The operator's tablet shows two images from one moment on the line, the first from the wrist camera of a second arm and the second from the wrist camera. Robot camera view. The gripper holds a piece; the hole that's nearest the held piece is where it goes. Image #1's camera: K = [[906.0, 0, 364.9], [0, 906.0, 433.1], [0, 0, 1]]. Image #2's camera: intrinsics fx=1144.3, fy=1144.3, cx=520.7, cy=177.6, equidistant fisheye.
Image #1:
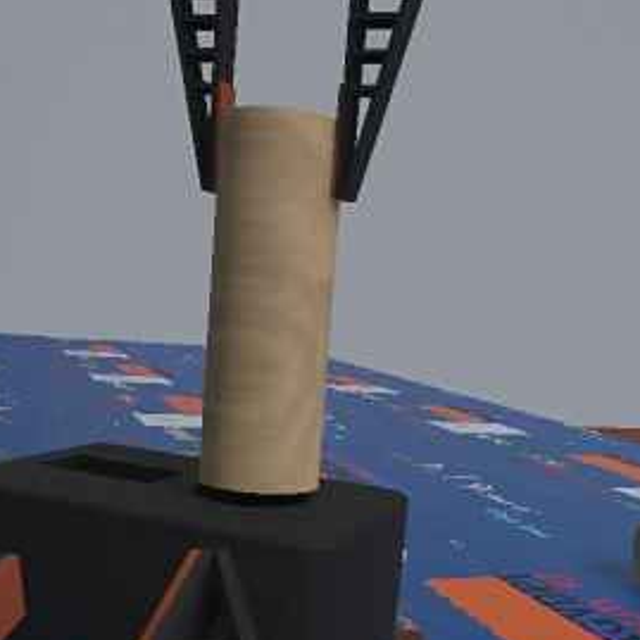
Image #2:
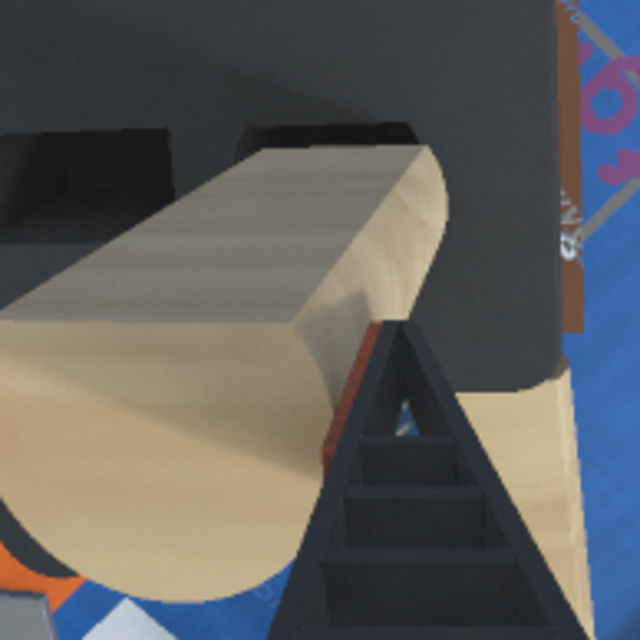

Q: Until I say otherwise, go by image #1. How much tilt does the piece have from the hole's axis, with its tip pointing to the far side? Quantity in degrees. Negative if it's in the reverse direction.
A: -2.8
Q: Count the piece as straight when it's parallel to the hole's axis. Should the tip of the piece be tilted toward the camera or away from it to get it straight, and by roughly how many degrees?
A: Away from the camera, 2.8°
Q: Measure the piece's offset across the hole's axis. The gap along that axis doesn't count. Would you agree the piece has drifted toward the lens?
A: Yes
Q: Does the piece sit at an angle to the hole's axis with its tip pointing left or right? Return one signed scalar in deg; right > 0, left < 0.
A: 0.3
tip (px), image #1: (258,482)
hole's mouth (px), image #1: (251,492)
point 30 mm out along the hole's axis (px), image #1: (258,394)
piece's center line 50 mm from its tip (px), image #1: (270,312)
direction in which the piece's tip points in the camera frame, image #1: [-0.08, 0.99, 0.11]
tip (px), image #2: (346,203)
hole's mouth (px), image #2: (328,181)
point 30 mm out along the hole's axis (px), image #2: (296,223)
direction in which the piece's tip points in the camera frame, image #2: [0.03, -0.17, 0.98]
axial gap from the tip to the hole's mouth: 4.3 mm
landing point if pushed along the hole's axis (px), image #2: (350,198)
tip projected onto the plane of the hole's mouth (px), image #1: (257,496)
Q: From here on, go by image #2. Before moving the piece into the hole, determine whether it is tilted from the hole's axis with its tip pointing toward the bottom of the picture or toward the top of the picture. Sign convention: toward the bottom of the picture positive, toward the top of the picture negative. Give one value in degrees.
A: 2.3
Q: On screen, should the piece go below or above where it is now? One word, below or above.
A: above
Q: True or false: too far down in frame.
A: True
